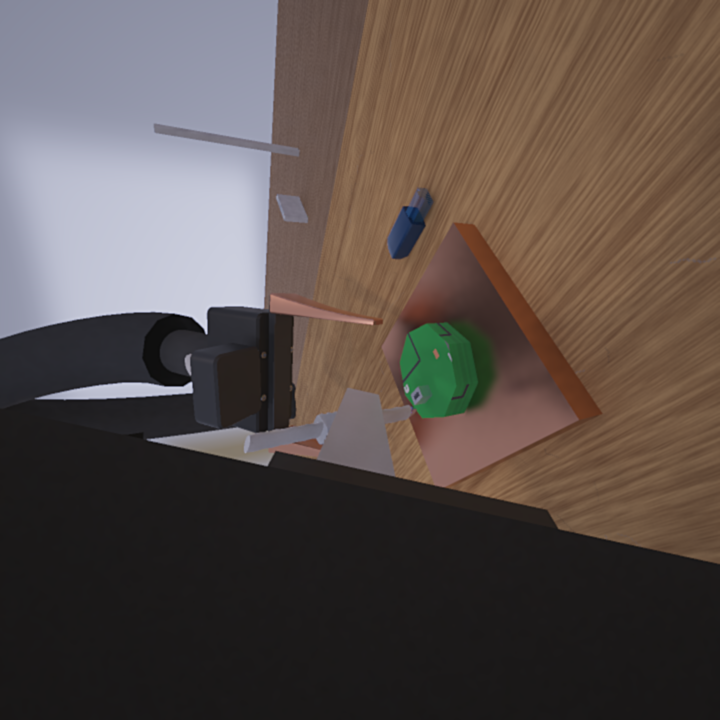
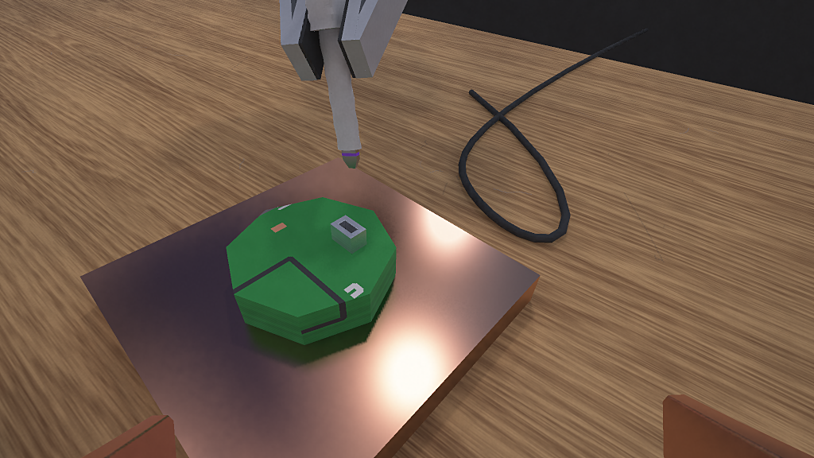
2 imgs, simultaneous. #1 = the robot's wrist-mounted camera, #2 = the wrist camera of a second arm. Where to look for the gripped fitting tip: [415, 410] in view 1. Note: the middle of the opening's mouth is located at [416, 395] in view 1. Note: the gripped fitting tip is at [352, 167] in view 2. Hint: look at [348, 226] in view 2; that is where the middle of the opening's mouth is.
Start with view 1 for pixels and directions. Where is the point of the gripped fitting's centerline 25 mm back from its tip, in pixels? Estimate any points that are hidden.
[376, 418]

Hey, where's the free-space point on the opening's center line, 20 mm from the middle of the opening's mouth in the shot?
[382, 401]

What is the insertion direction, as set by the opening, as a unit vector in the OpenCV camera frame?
[0.90, -0.10, 0.41]

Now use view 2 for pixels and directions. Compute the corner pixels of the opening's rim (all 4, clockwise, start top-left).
[338, 223], [344, 220], [357, 229], [351, 233]

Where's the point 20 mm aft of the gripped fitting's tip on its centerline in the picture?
[342, 102]

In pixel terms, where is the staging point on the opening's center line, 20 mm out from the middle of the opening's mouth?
[343, 170]

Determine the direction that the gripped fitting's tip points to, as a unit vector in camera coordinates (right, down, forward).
[0.10, 0.90, 0.43]

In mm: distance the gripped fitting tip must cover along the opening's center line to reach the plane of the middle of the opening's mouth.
11 mm

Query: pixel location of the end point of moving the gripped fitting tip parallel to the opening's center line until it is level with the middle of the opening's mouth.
[354, 195]

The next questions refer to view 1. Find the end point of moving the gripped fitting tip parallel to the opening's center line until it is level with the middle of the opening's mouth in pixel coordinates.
[434, 407]

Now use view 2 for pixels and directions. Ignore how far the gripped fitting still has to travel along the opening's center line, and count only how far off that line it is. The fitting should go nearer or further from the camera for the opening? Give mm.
Nearer, 16 mm.

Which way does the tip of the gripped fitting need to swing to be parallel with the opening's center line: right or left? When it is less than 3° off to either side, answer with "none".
left

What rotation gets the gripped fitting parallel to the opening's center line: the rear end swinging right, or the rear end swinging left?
right

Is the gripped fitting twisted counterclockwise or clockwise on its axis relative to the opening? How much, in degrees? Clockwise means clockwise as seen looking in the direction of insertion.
counterclockwise, 18.1°

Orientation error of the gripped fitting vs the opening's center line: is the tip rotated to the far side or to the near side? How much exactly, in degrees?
near side, 16.8°

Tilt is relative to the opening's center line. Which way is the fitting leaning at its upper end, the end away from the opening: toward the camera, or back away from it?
Back away from it

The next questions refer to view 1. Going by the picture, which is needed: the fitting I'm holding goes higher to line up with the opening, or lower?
higher

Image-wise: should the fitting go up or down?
Up
